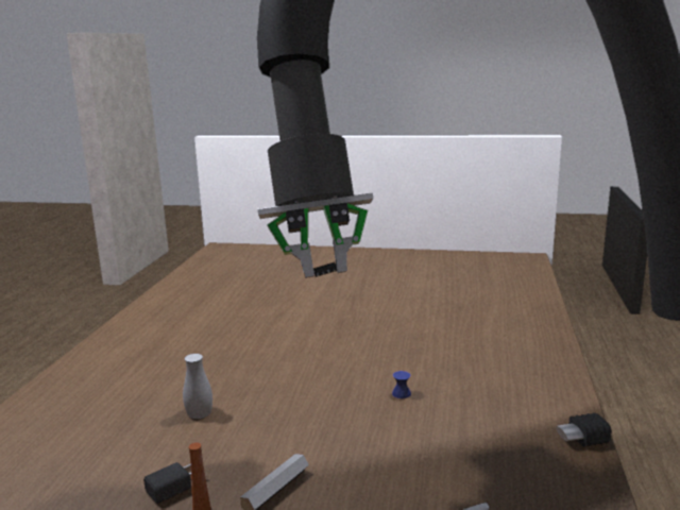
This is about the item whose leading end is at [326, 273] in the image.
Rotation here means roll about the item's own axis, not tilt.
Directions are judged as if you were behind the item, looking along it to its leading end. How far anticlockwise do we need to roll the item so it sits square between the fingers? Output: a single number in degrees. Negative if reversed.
+8

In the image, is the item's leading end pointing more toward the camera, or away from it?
Toward

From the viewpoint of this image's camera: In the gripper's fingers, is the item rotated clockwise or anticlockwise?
Anticlockwise
